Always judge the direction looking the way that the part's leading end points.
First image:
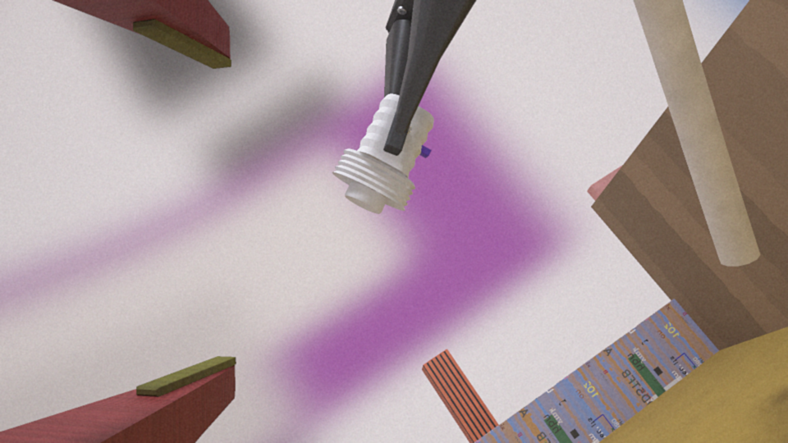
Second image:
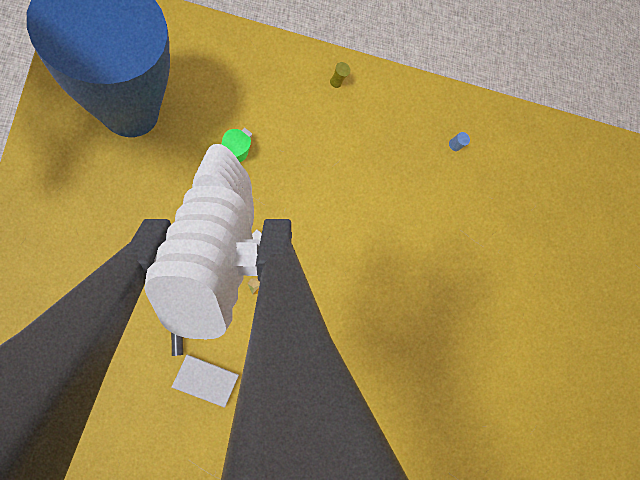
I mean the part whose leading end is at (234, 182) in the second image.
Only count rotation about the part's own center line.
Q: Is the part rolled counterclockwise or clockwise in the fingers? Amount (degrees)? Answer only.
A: 3 degrees counterclockwise
